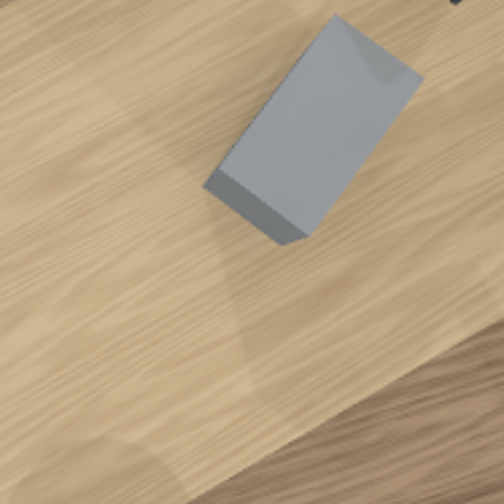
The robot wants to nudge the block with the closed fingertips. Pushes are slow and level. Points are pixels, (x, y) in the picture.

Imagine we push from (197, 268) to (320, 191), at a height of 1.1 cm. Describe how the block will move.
It slides, and turns counterclockwise by about 30° (seen from above).
